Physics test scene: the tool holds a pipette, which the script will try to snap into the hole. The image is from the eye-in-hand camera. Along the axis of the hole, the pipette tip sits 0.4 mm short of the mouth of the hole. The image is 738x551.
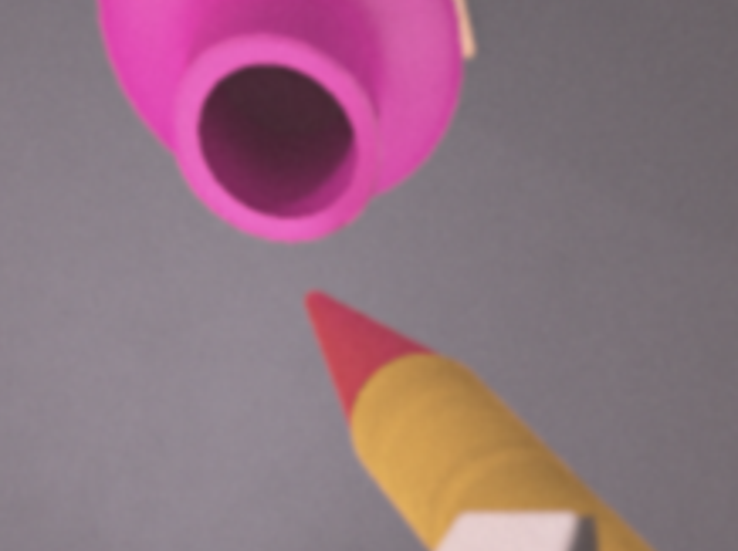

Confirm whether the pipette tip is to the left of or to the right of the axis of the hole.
right

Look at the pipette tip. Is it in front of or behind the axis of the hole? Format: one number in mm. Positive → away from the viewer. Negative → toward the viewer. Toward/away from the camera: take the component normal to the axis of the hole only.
11.0

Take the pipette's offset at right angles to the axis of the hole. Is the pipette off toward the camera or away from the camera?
away from the camera

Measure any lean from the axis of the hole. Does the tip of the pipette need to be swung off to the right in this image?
Yes.

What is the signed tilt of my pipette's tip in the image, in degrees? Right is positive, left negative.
-16°
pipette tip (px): (316, 301)
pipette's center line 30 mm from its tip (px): (453, 457)
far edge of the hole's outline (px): (276, 218)
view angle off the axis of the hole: 15°
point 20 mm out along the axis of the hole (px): (271, 232)
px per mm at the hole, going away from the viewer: 14.4
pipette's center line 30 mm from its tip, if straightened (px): (314, 476)
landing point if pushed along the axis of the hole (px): (316, 299)
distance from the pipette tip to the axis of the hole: 11.4 mm
